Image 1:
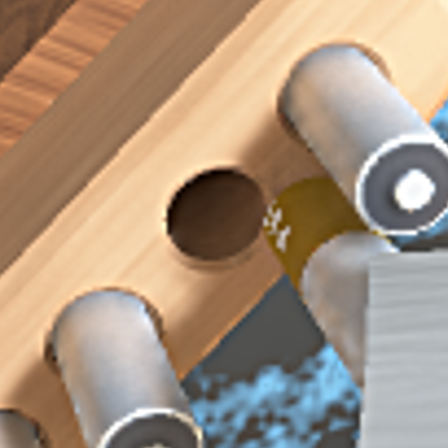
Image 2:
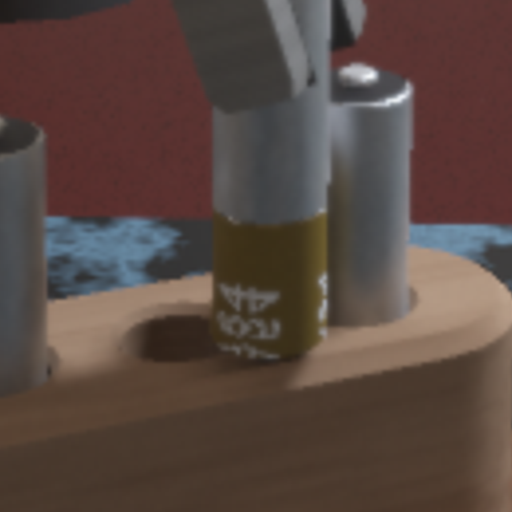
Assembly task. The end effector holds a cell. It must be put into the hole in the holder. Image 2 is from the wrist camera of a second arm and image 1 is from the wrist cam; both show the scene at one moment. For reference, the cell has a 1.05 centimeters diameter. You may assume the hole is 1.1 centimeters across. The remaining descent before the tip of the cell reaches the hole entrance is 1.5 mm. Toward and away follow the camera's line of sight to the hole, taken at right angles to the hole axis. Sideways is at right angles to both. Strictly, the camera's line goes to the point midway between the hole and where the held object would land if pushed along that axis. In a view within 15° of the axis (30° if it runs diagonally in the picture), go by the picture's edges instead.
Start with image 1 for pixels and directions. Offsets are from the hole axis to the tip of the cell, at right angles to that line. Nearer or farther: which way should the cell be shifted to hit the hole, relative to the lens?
Nearer

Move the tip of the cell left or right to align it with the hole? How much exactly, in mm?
8.2 mm left

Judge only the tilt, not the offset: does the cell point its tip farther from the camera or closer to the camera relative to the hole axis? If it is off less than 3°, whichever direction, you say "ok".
ok
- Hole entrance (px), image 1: (219, 219)
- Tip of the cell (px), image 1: (310, 219)
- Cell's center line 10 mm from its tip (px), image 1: (340, 262)
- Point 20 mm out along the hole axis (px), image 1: (273, 312)
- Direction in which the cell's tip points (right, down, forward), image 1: [-0.37, -0.43, 0.82]
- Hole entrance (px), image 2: (178, 331)
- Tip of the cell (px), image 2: (268, 336)
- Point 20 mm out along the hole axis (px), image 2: (177, 130)
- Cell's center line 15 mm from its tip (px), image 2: (270, 184)
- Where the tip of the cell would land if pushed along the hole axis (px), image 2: (268, 351)
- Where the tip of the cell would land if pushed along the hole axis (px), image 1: (306, 212)
